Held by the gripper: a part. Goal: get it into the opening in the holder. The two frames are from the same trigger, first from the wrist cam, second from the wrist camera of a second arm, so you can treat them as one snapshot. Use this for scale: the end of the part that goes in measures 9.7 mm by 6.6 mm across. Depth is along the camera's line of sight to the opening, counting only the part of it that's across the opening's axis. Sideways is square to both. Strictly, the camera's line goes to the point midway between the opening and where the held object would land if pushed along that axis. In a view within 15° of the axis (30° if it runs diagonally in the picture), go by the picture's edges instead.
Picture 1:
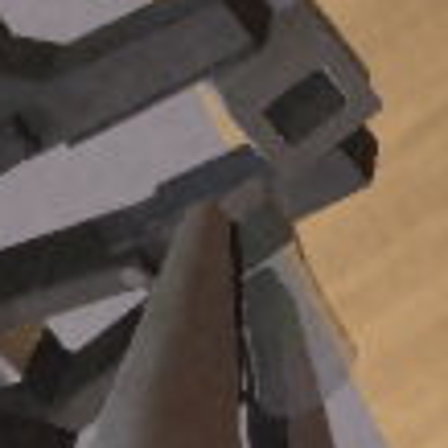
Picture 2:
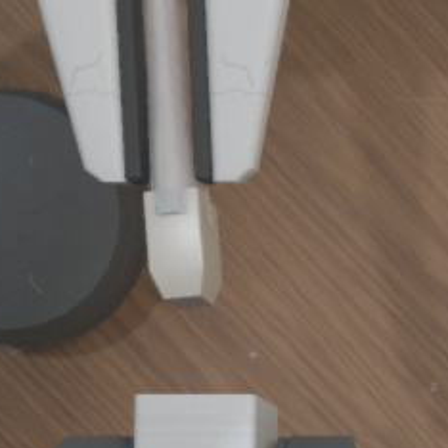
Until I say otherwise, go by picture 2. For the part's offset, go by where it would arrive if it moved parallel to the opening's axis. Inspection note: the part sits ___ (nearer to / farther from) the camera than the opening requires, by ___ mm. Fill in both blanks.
Nearer to, 14.6 mm

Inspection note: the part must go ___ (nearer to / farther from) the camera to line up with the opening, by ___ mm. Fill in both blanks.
Farther from, 14.6 mm

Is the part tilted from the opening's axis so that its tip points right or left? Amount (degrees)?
Right, 5°

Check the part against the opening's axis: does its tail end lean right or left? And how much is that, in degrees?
Left, 5°

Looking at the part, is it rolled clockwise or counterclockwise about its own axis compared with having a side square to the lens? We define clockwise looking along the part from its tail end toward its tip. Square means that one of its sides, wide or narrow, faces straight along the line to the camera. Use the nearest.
Clockwise

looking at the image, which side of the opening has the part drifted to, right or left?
left

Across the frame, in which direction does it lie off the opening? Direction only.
left
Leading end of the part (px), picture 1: (242, 203)
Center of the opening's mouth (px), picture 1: (306, 107)
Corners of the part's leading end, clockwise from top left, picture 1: (214, 205), (252, 177), (270, 201), (233, 228)
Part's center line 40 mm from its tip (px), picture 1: (292, 335)
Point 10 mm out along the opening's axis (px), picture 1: (323, 133)
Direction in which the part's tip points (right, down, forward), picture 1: [-0.12, -0.28, 0.95]
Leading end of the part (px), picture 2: (189, 302)
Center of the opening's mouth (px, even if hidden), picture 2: (210, 401)
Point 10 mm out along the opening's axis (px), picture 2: (211, 329)
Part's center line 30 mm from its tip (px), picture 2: (170, 65)
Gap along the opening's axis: 10.9 mm
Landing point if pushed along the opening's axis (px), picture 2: (187, 389)
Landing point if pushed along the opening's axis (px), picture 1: (228, 172)

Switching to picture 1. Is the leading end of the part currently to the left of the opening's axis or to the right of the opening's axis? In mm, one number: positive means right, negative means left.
-14.6

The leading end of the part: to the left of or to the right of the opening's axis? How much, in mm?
Left, 14.6 mm
